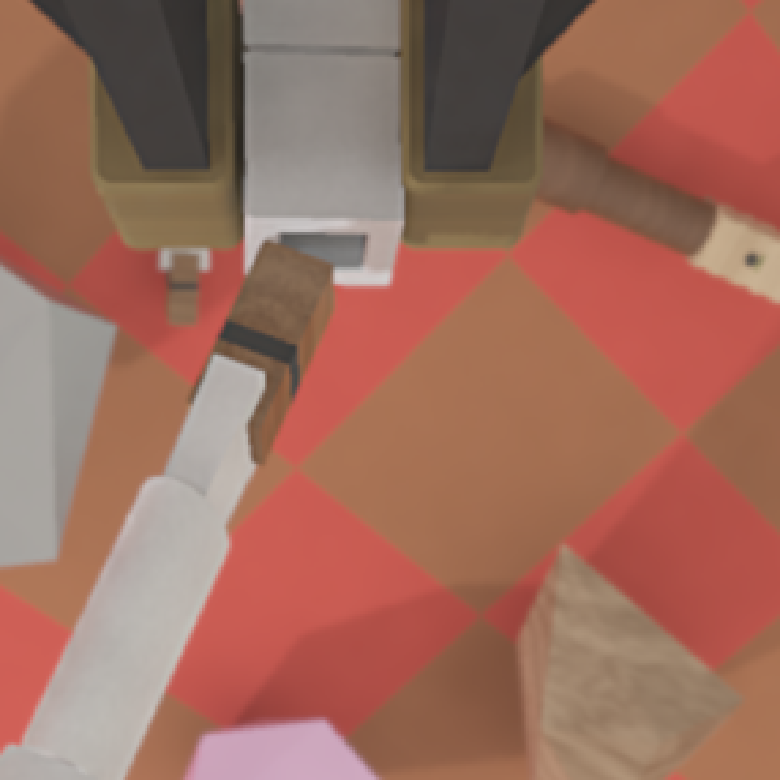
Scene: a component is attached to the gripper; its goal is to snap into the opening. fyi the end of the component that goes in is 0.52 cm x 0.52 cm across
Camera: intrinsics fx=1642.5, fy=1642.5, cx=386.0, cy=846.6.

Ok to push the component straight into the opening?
No. Tilt the component's tail end 23° right and 10° away from the camera, pivoting on its leading end. Turn it 6° clockwise, as seen from its tail end. Move the component 1.4 mm right. Then slide it straight in.
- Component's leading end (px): (301, 272)
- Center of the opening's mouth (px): (321, 252)
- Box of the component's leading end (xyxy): [264, 237, 336, 307]
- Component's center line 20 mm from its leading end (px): (185, 520)
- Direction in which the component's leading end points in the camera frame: [0.37, -0.90, 0.23]
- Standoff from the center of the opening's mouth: 1.5 mm
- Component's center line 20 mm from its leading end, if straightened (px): (305, 558)
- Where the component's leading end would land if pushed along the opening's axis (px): (300, 251)
